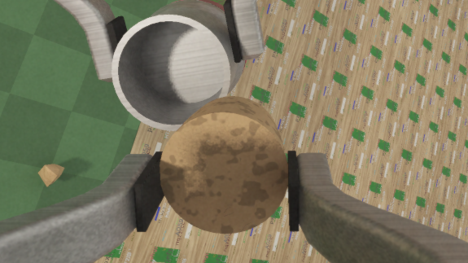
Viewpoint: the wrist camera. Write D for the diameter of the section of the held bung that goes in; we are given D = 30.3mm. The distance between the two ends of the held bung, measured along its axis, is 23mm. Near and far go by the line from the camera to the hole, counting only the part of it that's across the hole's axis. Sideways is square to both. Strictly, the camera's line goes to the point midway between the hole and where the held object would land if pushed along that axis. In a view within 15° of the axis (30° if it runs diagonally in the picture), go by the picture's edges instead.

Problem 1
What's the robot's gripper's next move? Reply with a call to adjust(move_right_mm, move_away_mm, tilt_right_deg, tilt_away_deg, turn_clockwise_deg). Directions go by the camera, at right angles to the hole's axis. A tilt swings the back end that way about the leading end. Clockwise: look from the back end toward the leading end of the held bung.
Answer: adjust(-25.5, -8.1, 0, 0, 0)
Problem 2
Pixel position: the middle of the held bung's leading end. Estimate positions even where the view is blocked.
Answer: x=233, y=140
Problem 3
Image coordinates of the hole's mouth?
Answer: x=171, y=74
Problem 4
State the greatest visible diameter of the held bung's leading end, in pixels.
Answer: 92
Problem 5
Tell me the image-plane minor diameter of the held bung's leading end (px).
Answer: 87
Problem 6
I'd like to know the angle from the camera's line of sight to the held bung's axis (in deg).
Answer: 22
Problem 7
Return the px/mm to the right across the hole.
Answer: 3.4
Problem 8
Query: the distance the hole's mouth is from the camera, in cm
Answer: 14.1 cm
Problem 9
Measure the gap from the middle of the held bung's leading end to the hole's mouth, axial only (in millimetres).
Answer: 2.3
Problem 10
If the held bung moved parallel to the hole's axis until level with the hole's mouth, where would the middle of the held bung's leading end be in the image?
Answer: x=233, y=137
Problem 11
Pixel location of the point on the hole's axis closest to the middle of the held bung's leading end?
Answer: x=169, y=75
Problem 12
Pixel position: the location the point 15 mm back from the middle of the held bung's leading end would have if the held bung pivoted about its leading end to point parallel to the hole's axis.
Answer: x=227, y=161
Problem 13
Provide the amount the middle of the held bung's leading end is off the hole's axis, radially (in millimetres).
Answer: 26.8
